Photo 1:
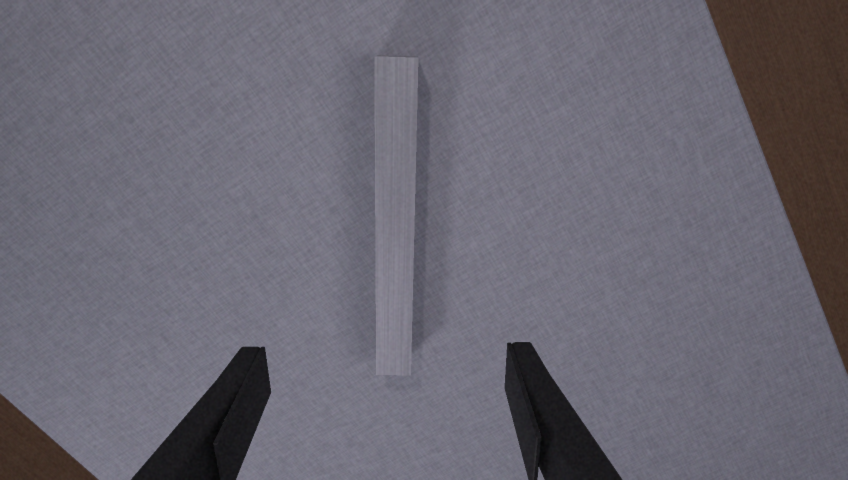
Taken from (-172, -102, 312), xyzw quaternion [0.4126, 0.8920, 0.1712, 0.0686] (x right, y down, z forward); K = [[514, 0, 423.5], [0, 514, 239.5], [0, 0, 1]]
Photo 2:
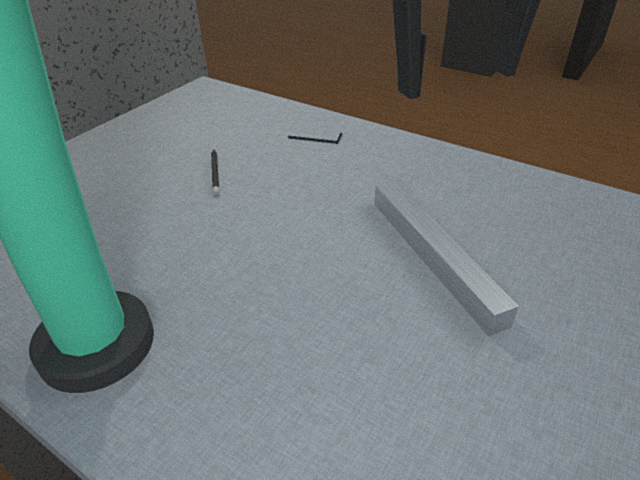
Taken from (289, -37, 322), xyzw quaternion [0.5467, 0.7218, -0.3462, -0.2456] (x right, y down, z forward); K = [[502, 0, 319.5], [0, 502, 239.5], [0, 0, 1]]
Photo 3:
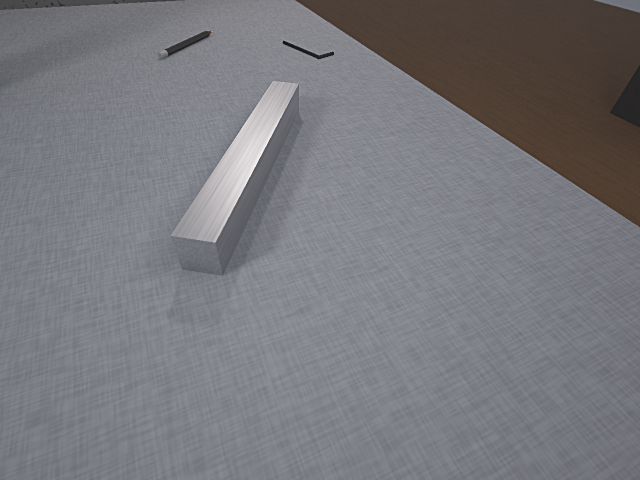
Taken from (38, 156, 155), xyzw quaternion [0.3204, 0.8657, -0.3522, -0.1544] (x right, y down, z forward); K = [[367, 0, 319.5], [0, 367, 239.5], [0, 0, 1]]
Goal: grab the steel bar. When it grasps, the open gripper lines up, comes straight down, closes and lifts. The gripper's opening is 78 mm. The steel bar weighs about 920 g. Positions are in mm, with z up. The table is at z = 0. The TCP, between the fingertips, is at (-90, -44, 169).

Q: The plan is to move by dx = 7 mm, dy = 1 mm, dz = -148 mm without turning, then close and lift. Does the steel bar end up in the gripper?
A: Yes
